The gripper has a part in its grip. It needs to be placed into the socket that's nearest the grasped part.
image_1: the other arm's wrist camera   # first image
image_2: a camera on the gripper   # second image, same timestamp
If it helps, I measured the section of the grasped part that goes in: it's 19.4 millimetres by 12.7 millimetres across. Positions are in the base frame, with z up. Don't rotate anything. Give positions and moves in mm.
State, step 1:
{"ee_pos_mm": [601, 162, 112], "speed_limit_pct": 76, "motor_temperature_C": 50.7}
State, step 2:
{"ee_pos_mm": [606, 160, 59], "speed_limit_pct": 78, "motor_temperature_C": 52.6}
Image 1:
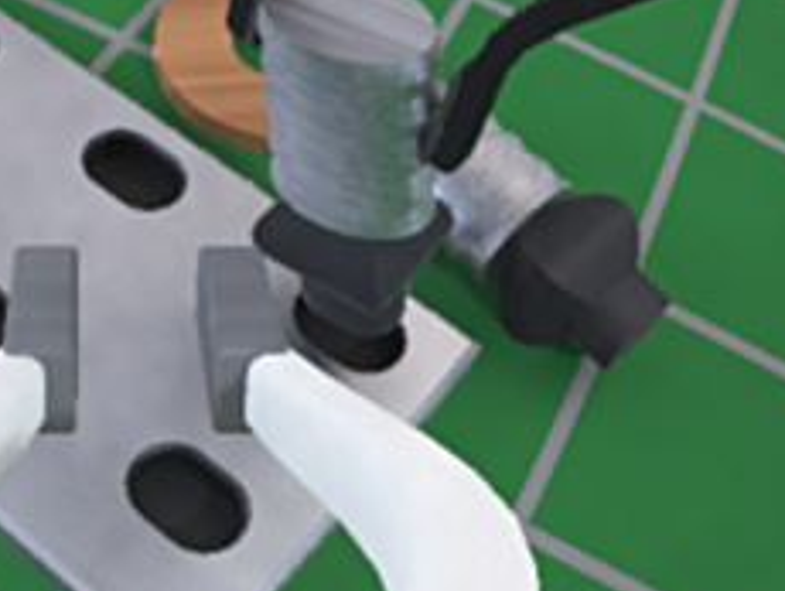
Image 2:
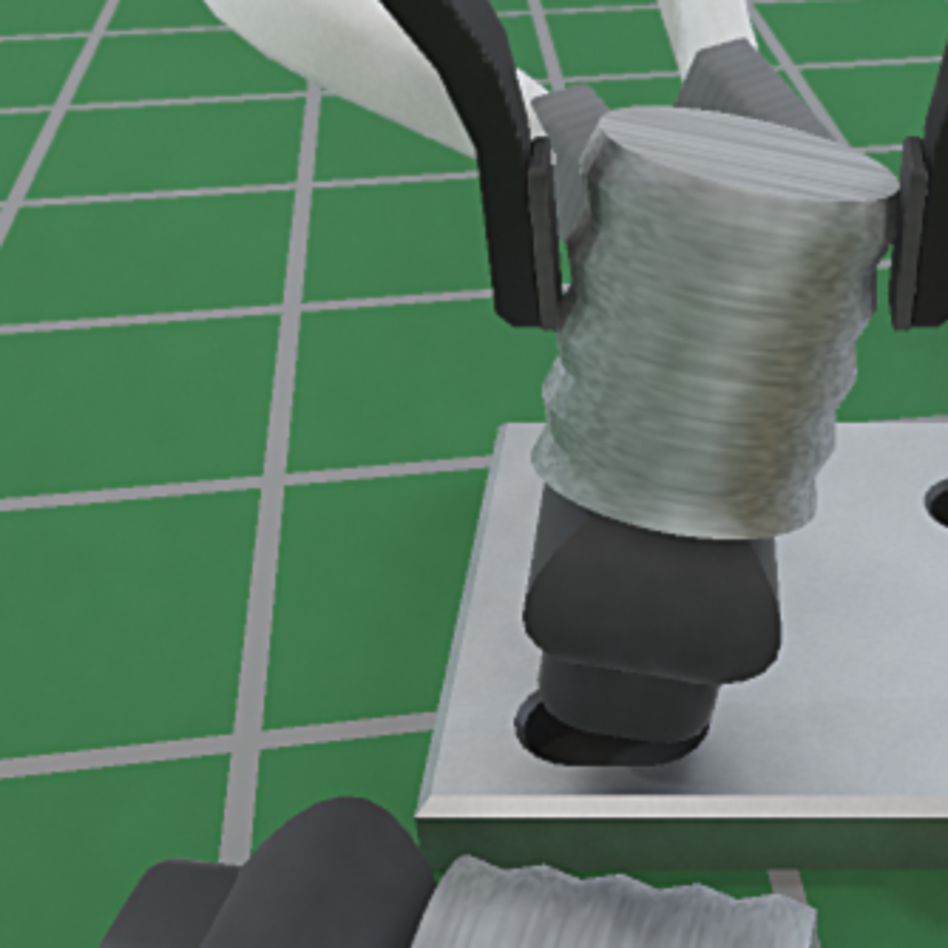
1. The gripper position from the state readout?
[606, 160, 59]

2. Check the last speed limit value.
78%

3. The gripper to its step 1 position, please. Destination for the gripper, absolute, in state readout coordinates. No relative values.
[601, 162, 112]
